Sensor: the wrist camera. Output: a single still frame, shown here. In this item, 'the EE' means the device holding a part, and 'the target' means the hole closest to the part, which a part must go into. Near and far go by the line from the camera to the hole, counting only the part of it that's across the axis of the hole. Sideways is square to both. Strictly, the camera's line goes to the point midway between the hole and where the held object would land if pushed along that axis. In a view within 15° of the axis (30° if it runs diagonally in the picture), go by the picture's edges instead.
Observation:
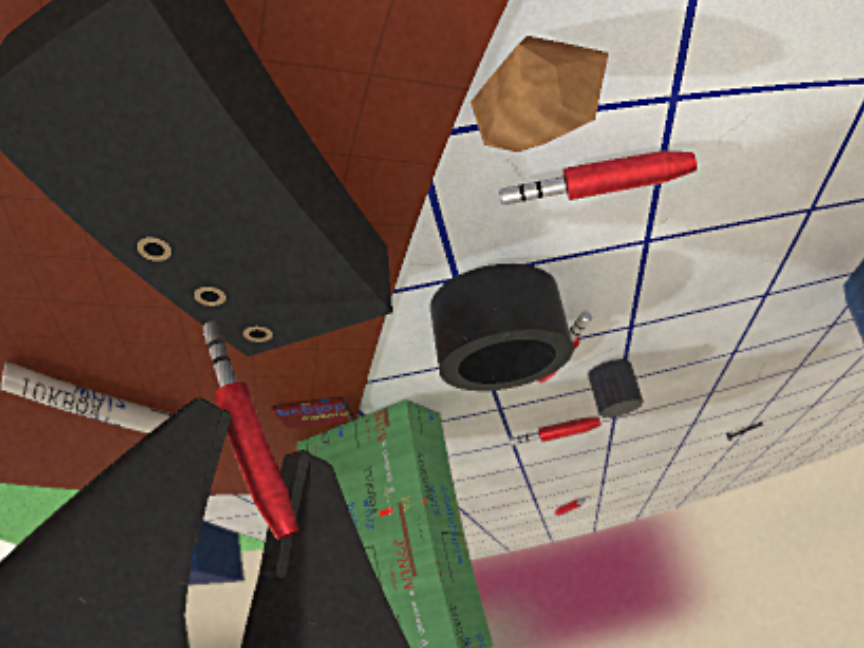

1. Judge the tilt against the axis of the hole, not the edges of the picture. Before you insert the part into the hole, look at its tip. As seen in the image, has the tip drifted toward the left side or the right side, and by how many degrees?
The left side, 19 degrees
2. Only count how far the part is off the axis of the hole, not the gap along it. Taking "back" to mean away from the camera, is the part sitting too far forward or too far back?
too far back
